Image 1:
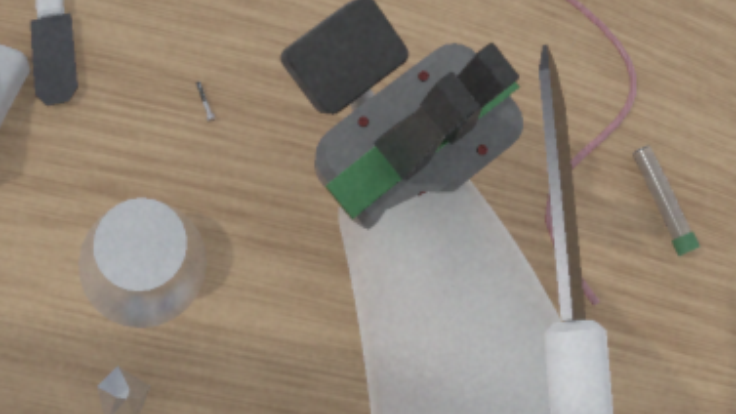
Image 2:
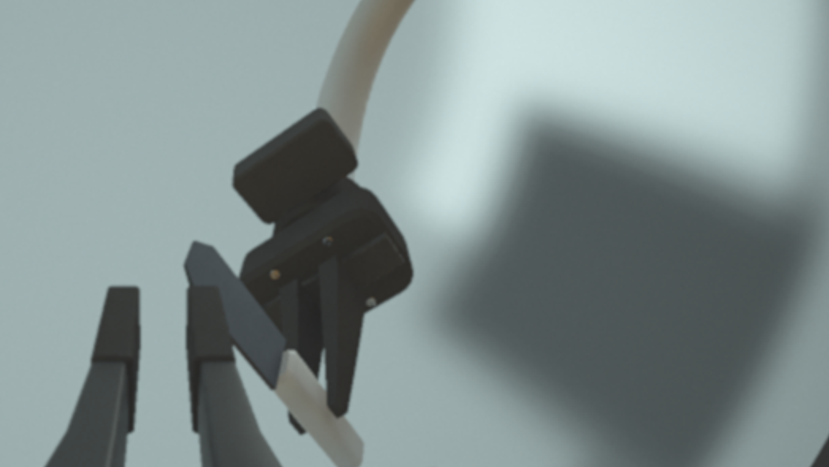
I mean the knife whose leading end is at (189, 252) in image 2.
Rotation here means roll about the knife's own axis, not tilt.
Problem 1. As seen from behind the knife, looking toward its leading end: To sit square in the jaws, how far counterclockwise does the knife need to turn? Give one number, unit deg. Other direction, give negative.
-10
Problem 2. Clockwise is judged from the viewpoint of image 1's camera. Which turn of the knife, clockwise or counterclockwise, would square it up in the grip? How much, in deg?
clockwise, 10°
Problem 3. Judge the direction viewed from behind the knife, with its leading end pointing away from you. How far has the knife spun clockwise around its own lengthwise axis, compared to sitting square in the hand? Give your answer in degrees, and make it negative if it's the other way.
-10
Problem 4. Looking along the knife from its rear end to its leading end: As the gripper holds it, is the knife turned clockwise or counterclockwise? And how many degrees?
counterclockwise, 10°
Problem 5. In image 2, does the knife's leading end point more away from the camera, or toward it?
toward
